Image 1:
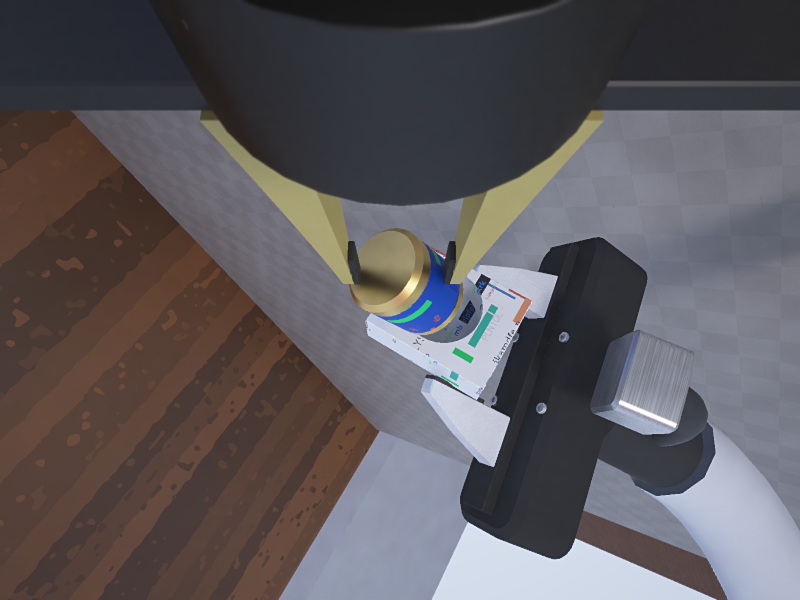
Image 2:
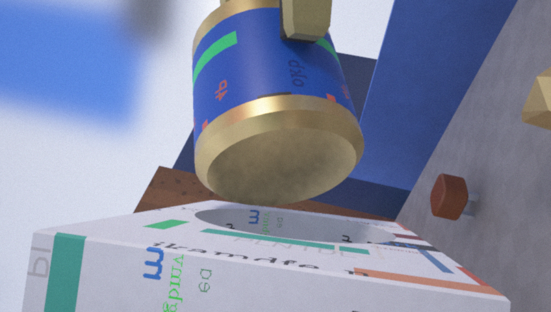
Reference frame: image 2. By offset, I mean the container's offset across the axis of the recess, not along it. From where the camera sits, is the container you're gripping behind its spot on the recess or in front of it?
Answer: Behind
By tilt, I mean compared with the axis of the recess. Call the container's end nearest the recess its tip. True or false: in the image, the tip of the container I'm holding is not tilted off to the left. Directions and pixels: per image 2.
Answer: True
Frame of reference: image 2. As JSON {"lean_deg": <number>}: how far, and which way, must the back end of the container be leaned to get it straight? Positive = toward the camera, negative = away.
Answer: {"lean_deg": 30}
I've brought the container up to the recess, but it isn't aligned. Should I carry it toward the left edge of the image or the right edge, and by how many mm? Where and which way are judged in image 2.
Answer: The right edge, 2.9 mm
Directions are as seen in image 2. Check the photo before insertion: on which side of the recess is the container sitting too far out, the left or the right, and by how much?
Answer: The left, 2.9 mm
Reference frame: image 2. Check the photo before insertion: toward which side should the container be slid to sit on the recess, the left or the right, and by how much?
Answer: The right, 2.9 mm
